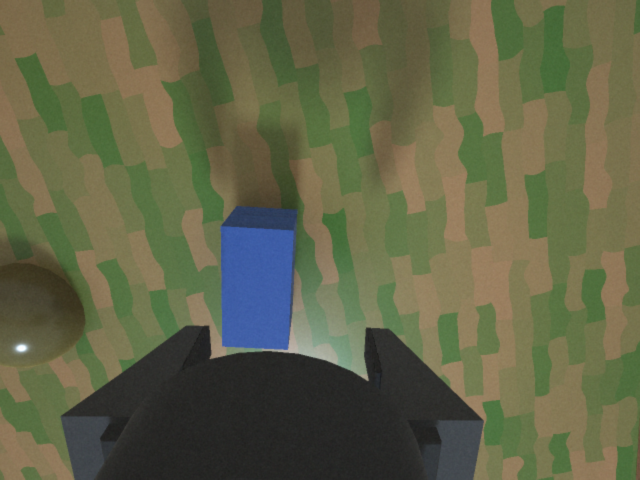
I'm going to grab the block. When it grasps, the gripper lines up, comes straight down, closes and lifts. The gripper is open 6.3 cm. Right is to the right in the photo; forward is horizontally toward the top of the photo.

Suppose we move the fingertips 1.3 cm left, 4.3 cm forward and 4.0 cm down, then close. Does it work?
Yes.

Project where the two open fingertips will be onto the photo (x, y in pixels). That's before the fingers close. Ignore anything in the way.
(196, 213) and (331, 216)

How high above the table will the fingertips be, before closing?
1.3 cm

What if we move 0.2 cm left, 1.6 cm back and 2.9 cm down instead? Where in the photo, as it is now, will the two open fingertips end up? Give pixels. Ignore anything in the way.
(224, 336) and (353, 338)

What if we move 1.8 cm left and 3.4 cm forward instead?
(156, 263) and (321, 266)
